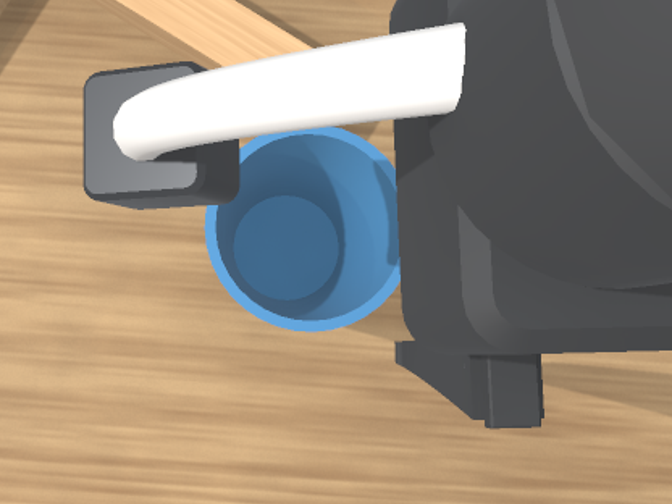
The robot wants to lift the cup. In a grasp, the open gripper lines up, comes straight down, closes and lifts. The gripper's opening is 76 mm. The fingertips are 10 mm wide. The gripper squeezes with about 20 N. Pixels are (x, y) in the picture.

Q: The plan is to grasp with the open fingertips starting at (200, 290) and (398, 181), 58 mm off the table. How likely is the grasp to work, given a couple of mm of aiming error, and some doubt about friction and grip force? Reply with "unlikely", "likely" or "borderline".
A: likely
